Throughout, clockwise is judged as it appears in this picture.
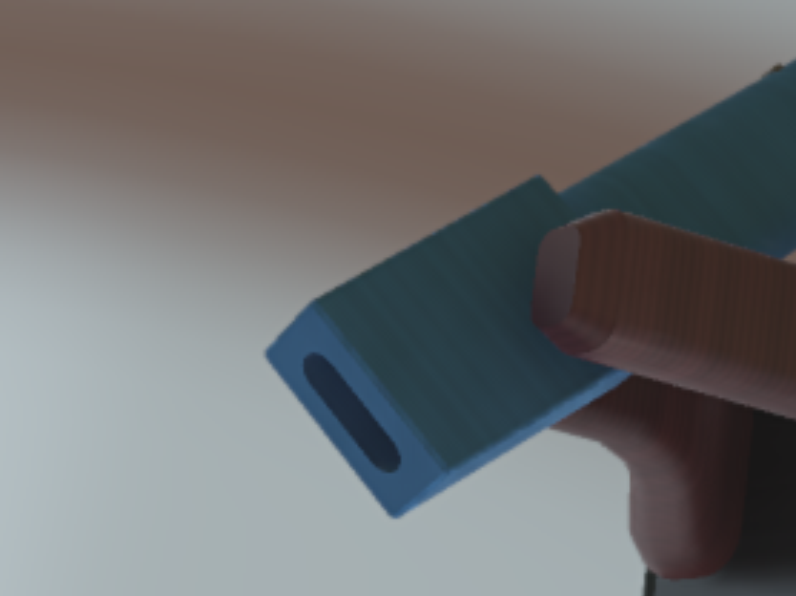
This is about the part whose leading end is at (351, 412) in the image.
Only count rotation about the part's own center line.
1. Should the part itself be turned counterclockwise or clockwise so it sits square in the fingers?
Clockwise
